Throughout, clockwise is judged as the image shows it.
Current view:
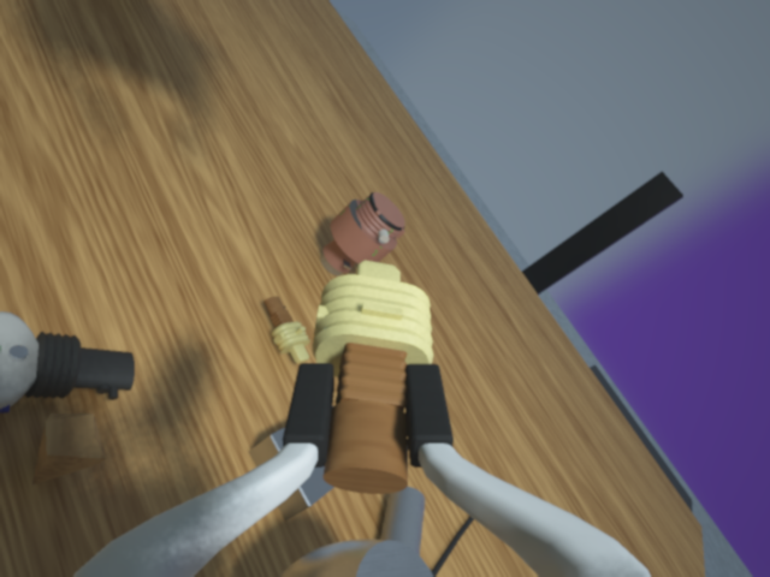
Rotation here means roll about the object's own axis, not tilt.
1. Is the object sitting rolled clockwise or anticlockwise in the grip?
clockwise
